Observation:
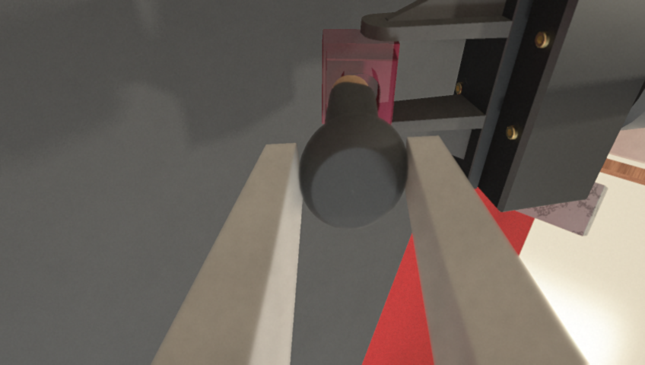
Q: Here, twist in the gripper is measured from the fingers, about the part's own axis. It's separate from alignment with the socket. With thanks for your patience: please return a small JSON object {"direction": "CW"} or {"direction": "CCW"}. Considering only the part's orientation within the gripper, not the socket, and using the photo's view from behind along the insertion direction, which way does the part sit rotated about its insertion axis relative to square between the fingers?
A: {"direction": "CW"}
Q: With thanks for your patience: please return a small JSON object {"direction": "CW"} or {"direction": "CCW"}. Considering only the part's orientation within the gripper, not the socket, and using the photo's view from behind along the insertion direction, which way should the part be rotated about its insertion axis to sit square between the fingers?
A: {"direction": "CCW"}
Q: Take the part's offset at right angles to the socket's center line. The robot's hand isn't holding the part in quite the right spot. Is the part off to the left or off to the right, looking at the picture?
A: It's off to the left.
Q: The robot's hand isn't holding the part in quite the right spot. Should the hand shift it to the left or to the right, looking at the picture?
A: It should shift it to the right.
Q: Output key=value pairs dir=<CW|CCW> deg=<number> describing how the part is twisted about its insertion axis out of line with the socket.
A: dir=CW deg=9
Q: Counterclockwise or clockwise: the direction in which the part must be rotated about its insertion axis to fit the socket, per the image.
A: counterclockwise
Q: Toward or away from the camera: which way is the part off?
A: Toward the camera
